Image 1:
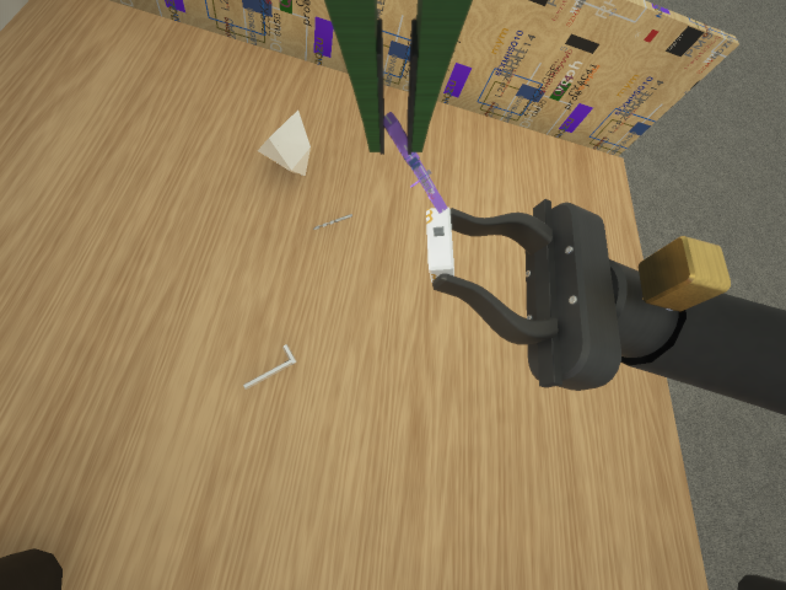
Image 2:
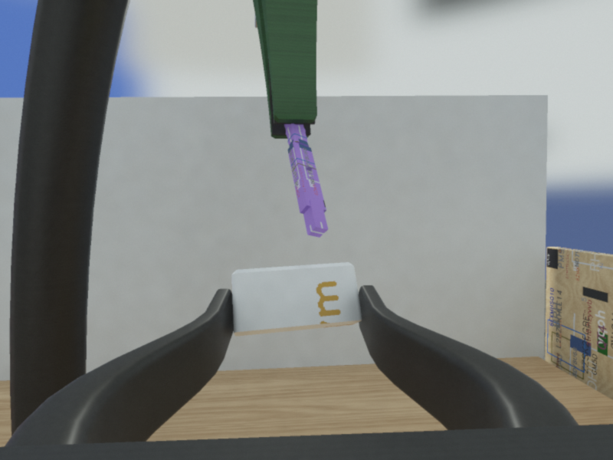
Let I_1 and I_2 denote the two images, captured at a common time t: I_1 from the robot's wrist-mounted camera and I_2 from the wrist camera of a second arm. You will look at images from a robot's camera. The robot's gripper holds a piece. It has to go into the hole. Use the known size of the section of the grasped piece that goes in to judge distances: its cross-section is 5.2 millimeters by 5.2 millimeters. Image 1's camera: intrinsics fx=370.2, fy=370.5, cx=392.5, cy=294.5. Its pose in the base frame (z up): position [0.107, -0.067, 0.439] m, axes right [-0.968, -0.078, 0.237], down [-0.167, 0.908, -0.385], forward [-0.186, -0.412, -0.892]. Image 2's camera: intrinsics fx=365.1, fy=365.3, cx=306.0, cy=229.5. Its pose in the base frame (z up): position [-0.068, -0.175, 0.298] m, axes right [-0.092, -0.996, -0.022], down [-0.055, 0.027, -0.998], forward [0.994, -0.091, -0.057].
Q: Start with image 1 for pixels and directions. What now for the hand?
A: Tilt the piece's back end 14.8° right, pivoting on its tip. Twist it 25.4° clockwise, as seen from its back end. Shift the piece 0.0028 m left and 0.0064 m towards the camera. Then guide it straight in.
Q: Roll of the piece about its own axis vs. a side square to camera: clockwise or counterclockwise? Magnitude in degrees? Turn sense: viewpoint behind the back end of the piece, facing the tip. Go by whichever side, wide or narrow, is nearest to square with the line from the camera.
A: Can't tell exactly from this view: probably between 12.0° clockwise and 24.0° counterclockwise. I'd look again from closer, or from another side.
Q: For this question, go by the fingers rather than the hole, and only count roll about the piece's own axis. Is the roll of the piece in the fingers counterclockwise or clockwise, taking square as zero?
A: counterclockwise
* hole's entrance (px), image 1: (438, 231)
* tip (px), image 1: (441, 208)
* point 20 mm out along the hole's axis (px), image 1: (436, 210)
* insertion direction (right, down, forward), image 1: [0.18, 0.37, 0.91]
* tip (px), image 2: (317, 232)
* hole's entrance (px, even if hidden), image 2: (301, 269)
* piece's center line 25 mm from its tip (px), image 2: (305, 178)
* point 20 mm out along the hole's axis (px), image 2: (295, 214)
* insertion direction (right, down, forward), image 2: [0.11, 0.93, -0.34]
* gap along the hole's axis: 0.0118 m
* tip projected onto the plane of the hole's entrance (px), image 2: (322, 266)
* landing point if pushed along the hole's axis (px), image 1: (442, 220)
